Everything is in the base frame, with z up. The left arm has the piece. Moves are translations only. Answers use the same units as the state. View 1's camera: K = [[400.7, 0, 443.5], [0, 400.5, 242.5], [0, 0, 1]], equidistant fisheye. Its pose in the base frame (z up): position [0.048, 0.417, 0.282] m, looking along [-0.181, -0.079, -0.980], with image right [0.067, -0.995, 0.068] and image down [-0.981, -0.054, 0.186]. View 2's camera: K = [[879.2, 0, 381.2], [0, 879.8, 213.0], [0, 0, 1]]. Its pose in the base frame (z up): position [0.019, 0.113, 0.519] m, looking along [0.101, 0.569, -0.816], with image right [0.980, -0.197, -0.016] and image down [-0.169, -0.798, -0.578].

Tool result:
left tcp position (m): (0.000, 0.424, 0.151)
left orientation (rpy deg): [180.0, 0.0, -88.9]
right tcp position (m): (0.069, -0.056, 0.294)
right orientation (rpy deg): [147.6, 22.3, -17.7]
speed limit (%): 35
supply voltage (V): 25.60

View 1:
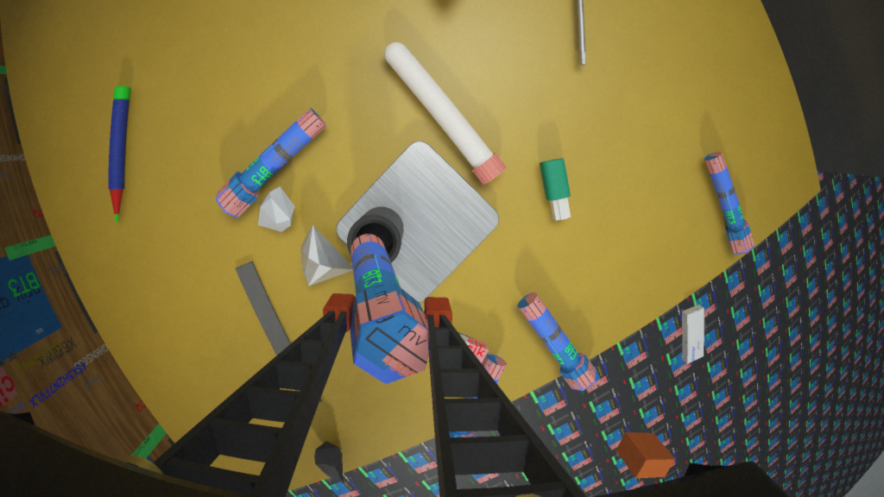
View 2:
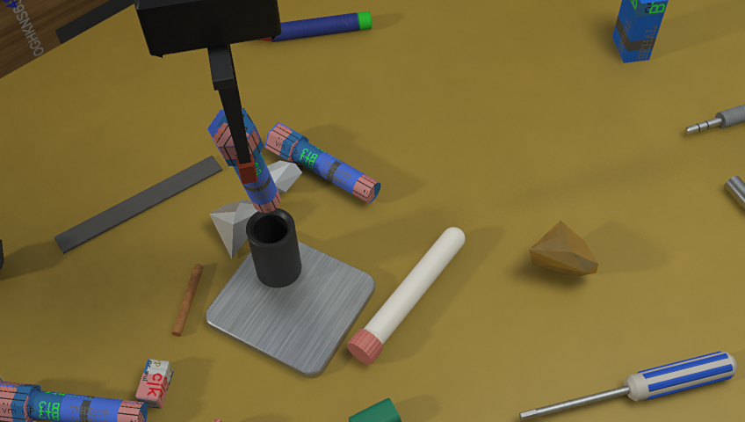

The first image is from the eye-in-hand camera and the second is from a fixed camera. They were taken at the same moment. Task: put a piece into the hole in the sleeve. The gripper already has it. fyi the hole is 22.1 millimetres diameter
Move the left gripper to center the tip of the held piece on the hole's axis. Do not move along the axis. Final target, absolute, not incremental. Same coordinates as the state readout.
(-0.001, 0.424, 0.151)
